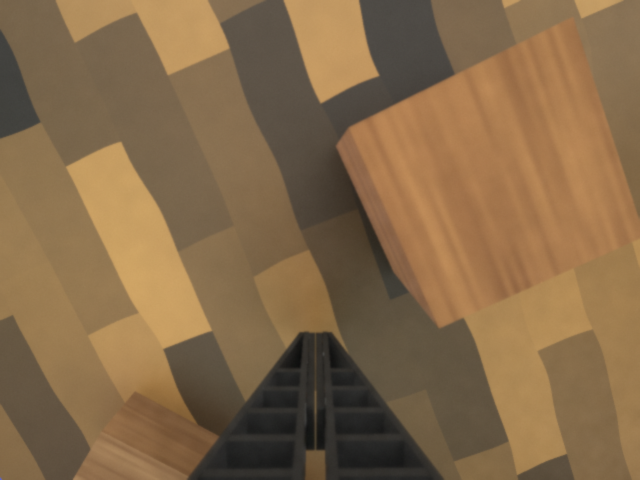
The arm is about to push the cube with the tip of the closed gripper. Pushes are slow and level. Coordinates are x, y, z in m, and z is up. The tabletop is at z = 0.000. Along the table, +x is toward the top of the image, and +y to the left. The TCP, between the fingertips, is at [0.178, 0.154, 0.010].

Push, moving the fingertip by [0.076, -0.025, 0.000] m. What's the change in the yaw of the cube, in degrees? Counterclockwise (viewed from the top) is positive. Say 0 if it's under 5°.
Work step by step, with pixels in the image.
The push goes from [315, 347] to [395, 116].
In the image, it goes mostly up.
The center of mass is at [457, 181]. Projected to the push's height, it's at [439, 180].
The push's line passes left of the center of mass.
Pushing up, left of the center of mass, turns it clockwise.
Answer: -26
